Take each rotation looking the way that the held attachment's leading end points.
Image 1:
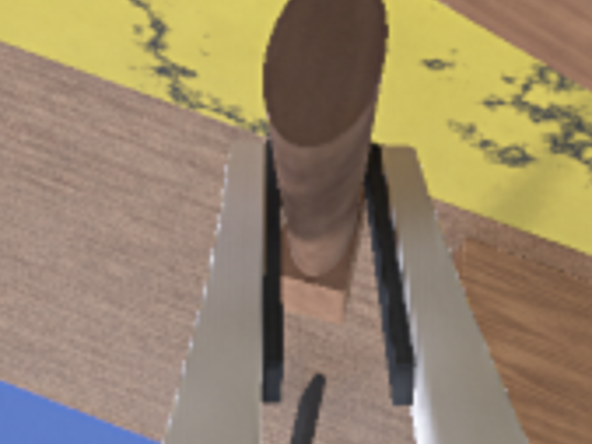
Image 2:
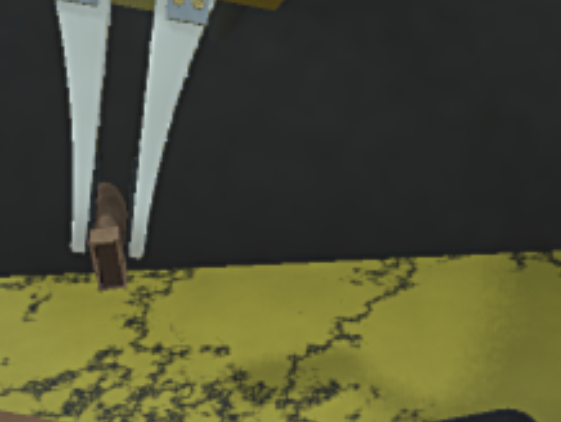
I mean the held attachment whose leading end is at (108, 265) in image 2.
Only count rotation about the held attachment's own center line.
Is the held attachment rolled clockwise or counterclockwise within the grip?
Clockwise

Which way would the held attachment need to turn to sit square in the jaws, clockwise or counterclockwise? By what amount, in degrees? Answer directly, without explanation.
Counterclockwise, 15°
